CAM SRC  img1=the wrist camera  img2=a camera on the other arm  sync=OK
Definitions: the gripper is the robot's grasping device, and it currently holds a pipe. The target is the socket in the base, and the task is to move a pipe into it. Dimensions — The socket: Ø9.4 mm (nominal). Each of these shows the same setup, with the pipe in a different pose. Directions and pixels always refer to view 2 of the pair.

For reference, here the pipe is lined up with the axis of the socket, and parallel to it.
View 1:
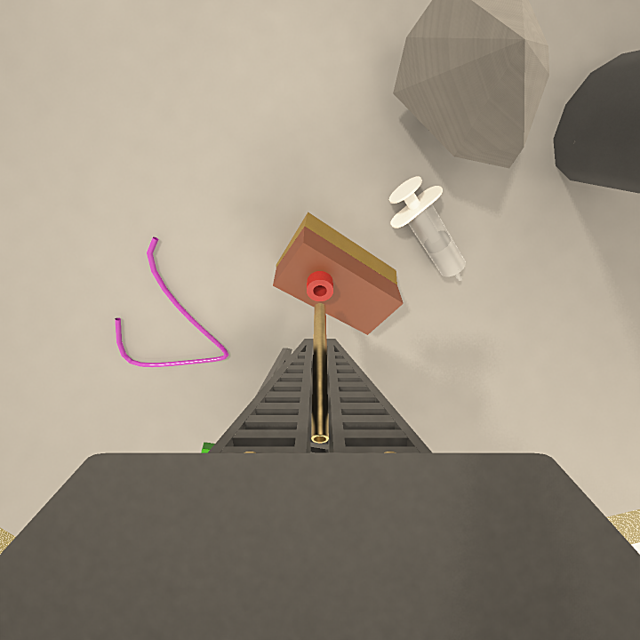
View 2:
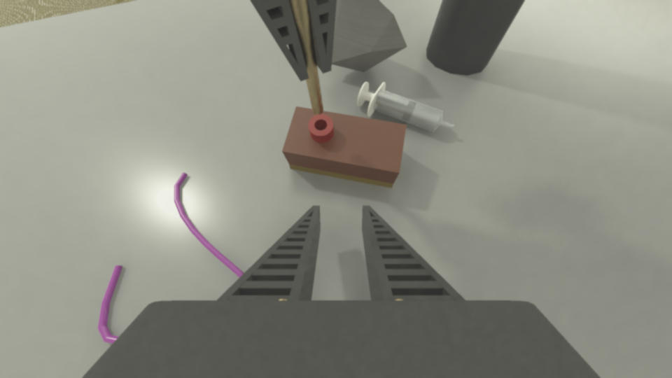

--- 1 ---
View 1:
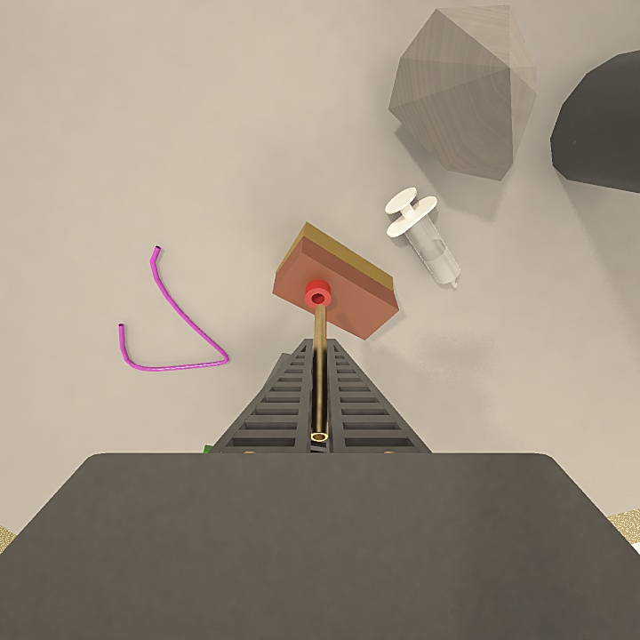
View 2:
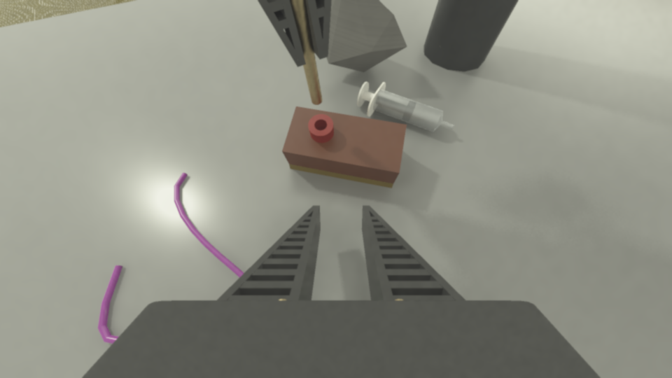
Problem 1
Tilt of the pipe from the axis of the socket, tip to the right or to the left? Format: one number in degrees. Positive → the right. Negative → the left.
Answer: 1
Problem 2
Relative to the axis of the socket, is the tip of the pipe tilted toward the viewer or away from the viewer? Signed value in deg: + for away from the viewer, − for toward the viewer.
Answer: -2
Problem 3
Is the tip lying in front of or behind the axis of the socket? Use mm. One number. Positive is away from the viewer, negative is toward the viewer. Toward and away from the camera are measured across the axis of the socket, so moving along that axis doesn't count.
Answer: 7
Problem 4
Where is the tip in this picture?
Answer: (316, 100)
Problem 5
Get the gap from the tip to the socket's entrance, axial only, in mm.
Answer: 19 mm

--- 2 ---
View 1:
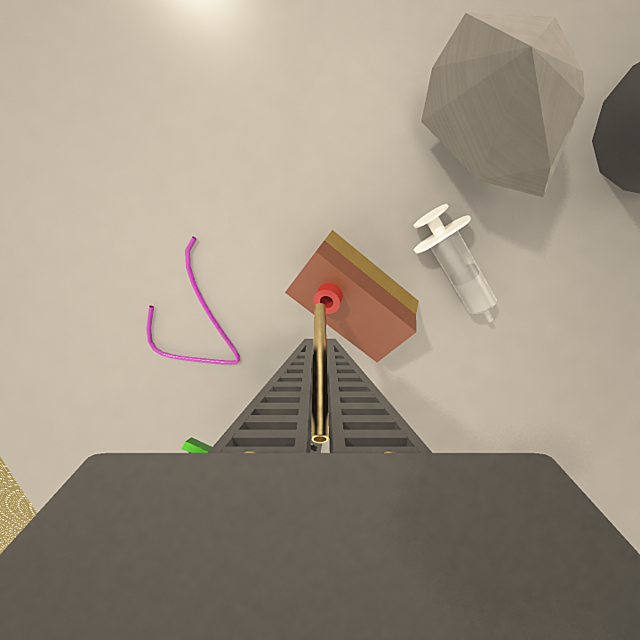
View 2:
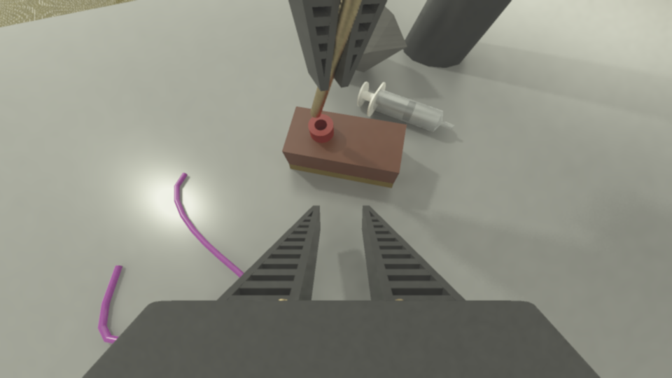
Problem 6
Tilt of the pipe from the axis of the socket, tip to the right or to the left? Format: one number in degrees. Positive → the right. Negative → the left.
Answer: -16
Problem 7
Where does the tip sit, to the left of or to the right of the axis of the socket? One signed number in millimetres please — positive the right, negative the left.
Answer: -2
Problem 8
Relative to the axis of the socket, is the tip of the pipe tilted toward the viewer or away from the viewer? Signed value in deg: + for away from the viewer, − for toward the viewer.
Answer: 6
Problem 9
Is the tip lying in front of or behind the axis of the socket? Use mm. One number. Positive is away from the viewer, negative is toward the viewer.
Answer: 2
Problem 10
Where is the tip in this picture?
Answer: (315, 113)
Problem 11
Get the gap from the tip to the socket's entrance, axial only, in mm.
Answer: 12 mm
